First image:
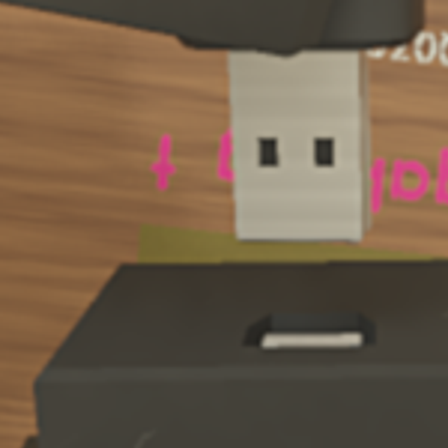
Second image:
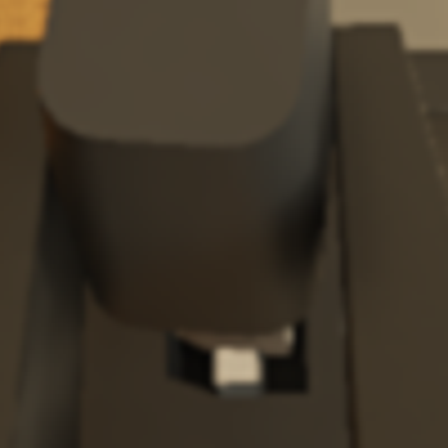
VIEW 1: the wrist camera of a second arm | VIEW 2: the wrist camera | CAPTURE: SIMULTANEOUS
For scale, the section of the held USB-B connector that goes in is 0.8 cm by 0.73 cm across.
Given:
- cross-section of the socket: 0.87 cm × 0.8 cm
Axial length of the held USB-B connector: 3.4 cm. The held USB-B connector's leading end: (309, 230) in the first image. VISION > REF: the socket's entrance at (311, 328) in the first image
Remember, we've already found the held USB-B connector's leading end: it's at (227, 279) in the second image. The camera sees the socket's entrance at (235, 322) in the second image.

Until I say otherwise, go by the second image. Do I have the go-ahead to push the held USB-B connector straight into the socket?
No. Twist the held USB-B connector 7° anticlockwise, as seen from its tail end. Then push it straight in.
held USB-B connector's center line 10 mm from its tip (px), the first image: (304, 74)
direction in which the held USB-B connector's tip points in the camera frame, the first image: [0.02, 0.95, 0.32]
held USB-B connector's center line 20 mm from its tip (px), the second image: (202, 126)
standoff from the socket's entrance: 6.6 mm
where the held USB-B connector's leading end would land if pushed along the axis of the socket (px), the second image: (234, 321)
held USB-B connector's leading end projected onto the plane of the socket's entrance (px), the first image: (312, 328)
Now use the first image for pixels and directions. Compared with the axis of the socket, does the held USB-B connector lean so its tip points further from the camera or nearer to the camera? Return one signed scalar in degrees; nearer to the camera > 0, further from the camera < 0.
0
